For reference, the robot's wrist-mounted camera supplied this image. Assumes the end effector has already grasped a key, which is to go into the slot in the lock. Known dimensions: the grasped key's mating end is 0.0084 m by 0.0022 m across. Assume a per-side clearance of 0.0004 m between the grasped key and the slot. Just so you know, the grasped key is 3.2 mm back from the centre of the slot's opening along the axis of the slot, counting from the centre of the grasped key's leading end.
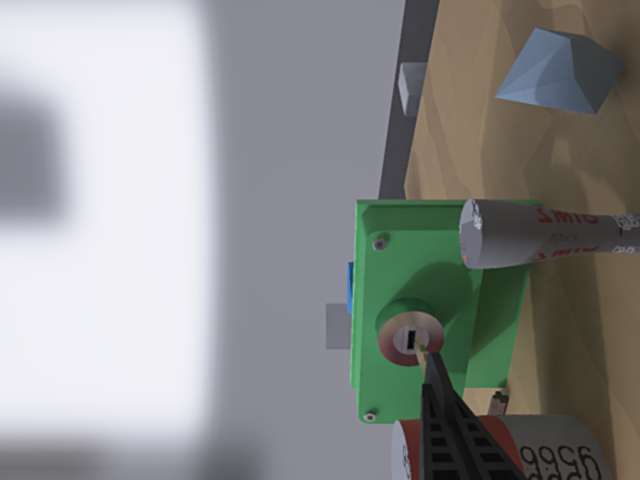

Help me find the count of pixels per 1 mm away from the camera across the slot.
2.0
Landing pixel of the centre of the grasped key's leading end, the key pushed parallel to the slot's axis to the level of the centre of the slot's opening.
[416, 334]
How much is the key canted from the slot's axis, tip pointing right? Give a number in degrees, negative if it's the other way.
0
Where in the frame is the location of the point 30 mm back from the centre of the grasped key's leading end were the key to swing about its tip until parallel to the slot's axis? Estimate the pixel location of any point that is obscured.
[435, 392]
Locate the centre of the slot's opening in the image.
[411, 339]
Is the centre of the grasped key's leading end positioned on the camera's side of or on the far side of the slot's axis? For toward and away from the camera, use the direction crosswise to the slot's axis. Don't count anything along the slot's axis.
camera's side
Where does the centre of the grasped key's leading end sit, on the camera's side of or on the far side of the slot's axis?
camera's side
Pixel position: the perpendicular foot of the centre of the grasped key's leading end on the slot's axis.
[412, 344]
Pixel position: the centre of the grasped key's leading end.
[418, 339]
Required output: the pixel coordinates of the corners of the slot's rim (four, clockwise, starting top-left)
[408, 330], [415, 330], [414, 349], [406, 349]
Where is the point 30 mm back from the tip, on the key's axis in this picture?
[435, 392]
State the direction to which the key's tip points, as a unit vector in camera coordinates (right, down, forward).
[0.00, -0.40, 0.92]
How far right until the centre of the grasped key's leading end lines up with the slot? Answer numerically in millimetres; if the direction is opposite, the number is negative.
-3
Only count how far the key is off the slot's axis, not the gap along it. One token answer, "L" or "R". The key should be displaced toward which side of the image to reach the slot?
L
